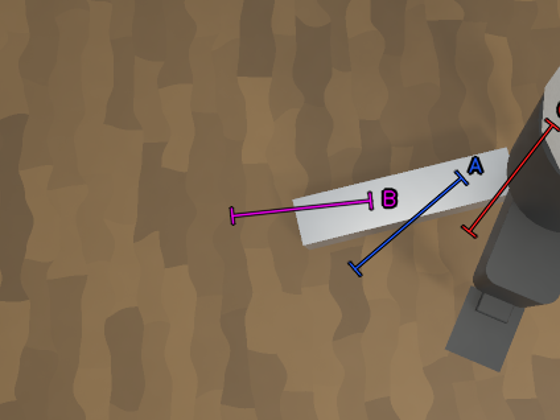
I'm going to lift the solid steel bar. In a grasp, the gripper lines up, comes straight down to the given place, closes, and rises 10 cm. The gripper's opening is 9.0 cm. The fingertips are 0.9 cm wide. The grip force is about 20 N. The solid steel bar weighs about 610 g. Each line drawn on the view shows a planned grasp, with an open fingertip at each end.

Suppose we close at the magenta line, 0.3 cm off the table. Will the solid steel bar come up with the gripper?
No
